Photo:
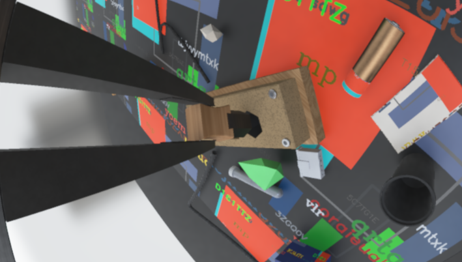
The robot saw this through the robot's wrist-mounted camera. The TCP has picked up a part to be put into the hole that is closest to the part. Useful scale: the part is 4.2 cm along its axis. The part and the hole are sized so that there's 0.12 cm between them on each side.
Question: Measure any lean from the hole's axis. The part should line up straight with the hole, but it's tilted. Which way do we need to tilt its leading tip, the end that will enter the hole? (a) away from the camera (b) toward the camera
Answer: b
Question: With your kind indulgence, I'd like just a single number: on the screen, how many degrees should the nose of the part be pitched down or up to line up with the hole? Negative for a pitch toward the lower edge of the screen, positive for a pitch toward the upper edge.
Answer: +19°
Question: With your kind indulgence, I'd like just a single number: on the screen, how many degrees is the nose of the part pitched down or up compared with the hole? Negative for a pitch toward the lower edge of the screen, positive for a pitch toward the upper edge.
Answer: -19°
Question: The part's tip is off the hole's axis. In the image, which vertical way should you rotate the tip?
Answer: Up
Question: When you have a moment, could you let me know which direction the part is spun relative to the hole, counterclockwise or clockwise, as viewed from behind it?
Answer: Counterclockwise
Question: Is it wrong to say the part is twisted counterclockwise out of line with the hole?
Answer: No
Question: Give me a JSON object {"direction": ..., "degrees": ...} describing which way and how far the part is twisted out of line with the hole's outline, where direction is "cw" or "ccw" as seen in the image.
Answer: {"direction": "ccw", "degrees": 9}
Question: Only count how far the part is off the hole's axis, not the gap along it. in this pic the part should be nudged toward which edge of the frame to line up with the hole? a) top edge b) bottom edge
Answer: b
